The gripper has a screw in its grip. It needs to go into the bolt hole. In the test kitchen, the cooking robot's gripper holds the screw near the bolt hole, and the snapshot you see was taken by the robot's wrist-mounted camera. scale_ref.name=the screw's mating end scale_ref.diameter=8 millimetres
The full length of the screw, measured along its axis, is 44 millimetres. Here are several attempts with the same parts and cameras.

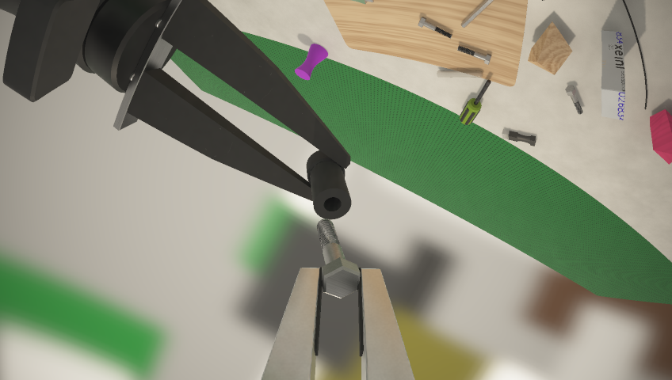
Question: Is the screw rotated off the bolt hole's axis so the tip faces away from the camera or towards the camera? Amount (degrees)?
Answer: 12° away
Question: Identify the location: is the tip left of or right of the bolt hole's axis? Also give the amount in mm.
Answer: 5 mm left
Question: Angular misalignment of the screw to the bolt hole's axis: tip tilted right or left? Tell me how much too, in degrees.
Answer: 4° left
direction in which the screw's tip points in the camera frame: [-0.16, -0.35, 0.92]

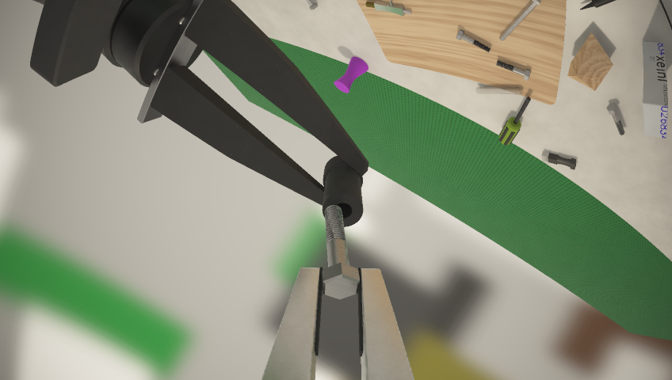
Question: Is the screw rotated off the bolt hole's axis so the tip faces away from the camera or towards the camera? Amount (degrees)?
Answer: 4° towards
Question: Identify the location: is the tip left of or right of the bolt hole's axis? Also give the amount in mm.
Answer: 4 mm left
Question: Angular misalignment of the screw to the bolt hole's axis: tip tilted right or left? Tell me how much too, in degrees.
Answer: 5° left
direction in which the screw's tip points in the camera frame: [-0.07, -0.55, 0.83]

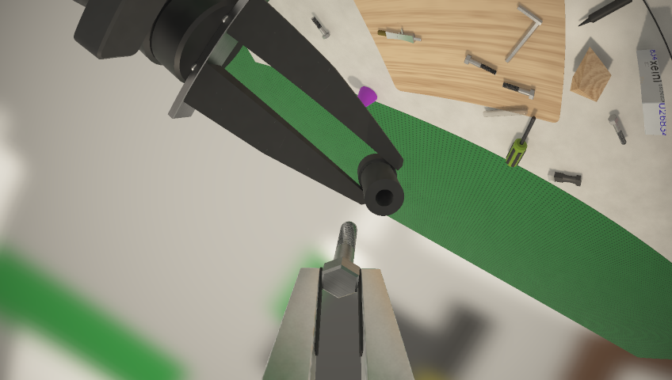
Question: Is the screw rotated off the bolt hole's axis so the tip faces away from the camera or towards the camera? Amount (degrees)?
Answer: 5° away
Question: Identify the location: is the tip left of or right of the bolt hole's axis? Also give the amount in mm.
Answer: 19 mm left
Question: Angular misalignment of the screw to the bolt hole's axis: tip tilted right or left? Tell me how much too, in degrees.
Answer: 4° right
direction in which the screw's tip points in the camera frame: [0.11, -0.30, 0.95]

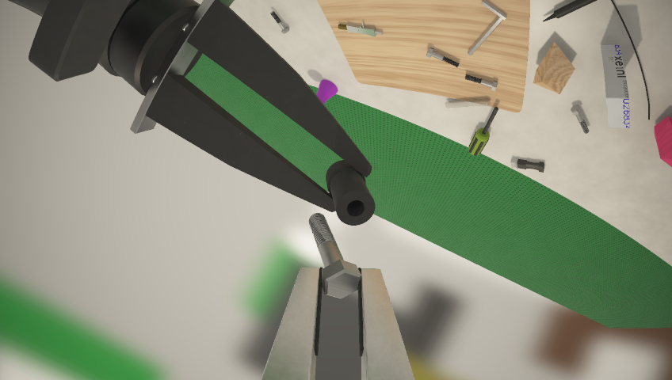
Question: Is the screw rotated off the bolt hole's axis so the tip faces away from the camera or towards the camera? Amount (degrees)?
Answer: 4° towards
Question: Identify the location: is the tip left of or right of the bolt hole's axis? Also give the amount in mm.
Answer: 19 mm left
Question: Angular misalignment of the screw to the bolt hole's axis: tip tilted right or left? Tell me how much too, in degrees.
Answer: 7° left
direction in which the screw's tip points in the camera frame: [-0.26, -0.43, 0.86]

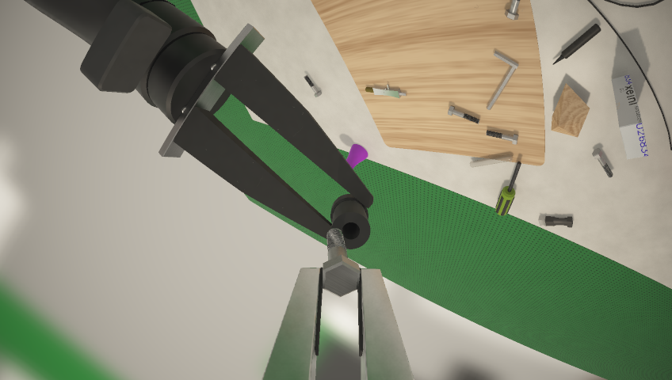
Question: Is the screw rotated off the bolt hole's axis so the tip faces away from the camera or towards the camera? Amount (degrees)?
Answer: 3° towards
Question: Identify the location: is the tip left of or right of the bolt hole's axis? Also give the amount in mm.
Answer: 8 mm left
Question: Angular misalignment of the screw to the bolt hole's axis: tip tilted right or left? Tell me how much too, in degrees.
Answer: 4° left
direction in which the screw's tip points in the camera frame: [-0.05, -0.20, 0.98]

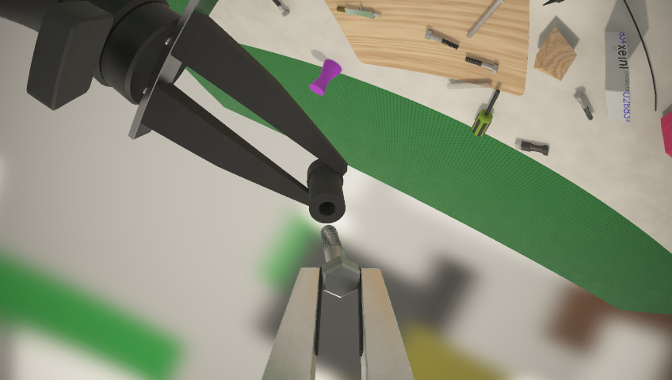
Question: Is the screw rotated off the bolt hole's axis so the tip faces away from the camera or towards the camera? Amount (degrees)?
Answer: 15° away
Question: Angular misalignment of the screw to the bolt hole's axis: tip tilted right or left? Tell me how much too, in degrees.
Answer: 4° left
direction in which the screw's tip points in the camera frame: [-0.12, -0.25, 0.96]

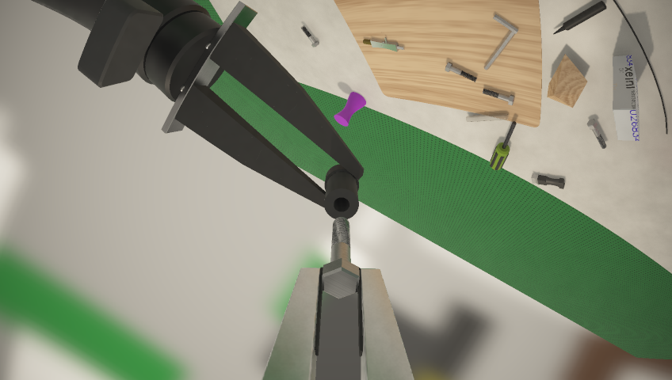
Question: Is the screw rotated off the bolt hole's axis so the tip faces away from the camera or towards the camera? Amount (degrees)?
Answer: 0°
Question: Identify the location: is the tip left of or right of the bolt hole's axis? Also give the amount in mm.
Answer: 0 mm
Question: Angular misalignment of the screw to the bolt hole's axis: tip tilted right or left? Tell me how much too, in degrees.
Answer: 0°
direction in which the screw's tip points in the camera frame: [0.02, -0.37, 0.93]

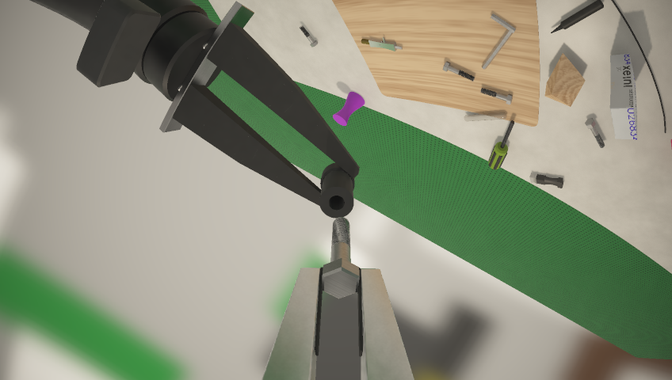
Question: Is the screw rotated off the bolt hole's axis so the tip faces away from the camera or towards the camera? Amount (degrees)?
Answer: 0°
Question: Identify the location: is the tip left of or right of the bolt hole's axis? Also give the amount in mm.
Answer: 3 mm right
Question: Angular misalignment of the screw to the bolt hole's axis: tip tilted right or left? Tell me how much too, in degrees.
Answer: 0°
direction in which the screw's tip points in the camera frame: [0.02, -0.37, 0.93]
